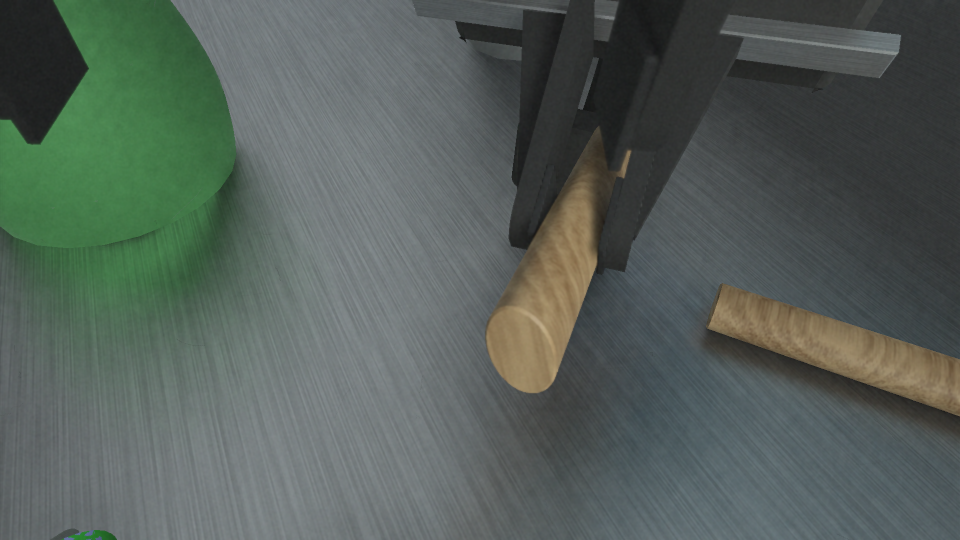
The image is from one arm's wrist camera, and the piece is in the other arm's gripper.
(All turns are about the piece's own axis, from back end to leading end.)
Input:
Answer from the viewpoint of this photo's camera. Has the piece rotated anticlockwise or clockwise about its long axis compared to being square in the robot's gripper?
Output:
Anticlockwise
